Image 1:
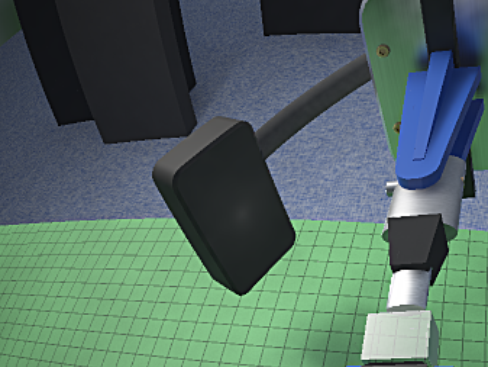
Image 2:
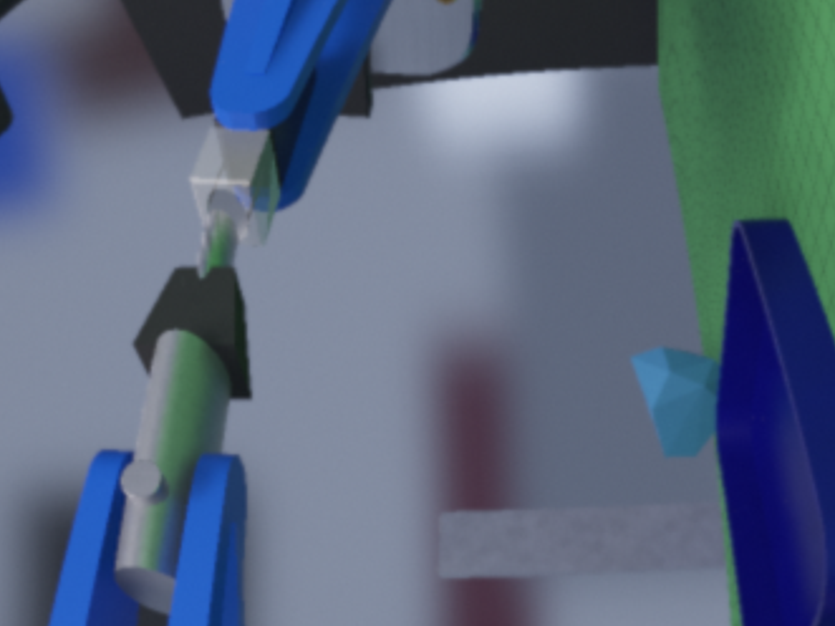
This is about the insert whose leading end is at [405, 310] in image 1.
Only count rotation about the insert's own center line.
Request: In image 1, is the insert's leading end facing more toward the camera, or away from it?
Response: Toward
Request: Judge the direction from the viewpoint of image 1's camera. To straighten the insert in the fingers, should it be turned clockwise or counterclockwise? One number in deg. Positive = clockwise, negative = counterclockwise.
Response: 0
